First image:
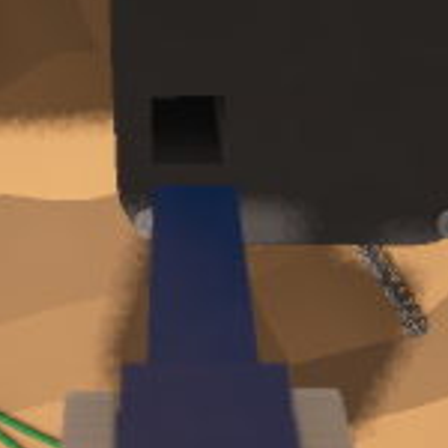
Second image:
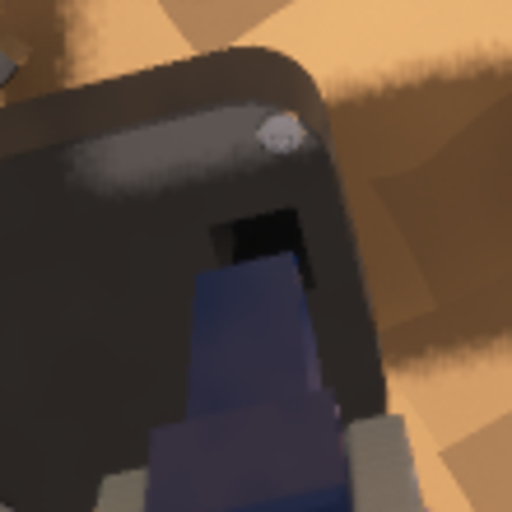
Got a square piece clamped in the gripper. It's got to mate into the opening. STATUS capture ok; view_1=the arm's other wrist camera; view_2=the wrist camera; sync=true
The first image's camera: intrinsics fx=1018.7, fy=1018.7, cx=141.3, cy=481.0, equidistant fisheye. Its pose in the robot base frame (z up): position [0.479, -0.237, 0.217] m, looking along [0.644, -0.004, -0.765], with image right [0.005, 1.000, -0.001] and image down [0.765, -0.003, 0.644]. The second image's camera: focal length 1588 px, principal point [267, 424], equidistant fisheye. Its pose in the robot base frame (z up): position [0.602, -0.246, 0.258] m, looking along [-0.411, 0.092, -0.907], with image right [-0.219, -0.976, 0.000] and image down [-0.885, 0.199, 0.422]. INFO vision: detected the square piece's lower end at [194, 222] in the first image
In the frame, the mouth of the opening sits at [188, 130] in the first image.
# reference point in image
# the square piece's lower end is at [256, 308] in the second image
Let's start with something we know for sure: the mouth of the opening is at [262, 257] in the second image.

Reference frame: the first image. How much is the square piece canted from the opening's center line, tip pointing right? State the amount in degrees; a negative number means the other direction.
+1
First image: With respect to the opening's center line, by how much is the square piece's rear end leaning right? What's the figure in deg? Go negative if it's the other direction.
-1
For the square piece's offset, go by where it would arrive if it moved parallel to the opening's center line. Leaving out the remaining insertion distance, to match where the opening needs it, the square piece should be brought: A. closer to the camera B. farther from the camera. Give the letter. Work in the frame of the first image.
A
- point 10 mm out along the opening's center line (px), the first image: [190, 153]
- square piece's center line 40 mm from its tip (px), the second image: [262, 458]
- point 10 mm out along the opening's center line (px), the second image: [262, 283]
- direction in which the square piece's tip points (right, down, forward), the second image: [-0.02, -0.41, 0.91]
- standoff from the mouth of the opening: 28 mm
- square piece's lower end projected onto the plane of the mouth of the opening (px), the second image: [257, 233]
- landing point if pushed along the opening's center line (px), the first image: [187, 149]
